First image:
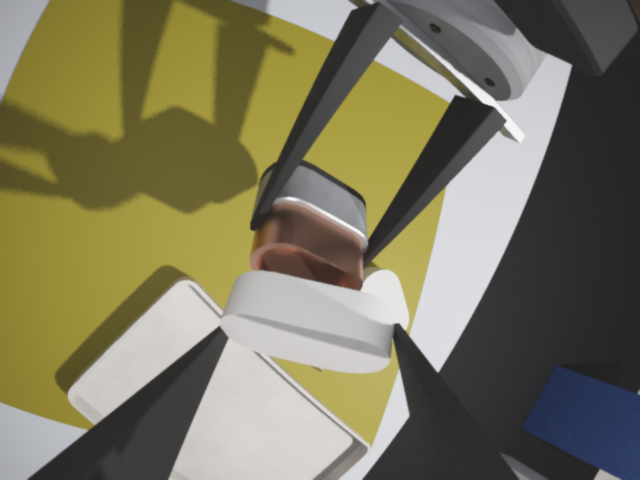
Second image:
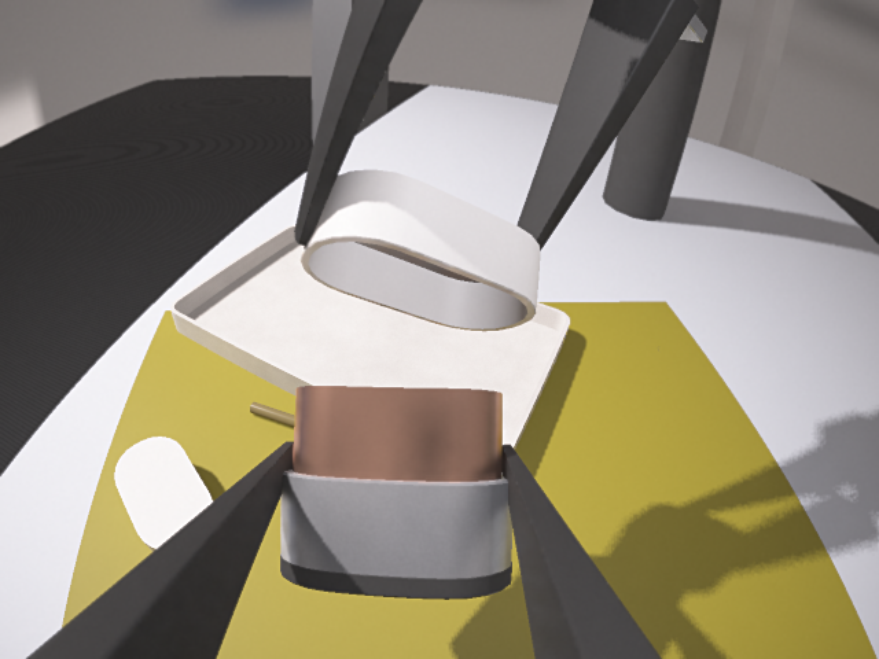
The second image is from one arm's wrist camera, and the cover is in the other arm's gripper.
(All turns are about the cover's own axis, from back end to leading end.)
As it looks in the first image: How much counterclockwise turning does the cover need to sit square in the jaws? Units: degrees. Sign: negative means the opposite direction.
9

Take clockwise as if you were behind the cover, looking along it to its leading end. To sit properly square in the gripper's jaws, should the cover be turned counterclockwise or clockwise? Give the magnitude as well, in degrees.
9 degrees counterclockwise

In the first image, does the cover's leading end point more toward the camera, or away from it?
away

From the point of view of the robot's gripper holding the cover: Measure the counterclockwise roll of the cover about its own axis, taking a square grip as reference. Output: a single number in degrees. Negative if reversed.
-9

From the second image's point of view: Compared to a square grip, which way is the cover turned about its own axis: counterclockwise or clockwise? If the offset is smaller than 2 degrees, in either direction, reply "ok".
counterclockwise
